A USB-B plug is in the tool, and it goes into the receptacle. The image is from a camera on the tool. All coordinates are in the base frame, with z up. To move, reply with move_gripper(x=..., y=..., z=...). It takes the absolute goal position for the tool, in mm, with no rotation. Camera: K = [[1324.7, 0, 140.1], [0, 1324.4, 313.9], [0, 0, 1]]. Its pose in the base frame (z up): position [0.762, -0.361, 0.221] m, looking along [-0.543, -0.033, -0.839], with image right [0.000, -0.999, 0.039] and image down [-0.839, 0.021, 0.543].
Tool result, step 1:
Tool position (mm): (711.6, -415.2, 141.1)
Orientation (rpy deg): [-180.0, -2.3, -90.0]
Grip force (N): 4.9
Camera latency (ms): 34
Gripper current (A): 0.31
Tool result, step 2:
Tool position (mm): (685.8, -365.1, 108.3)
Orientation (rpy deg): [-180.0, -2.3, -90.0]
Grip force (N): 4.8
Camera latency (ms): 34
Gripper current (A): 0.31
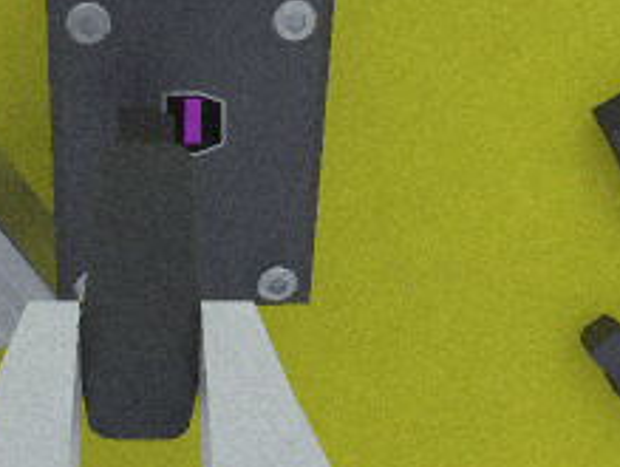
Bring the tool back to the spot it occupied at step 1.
move_gripper(x=711.6, y=-415.2, z=141.1)
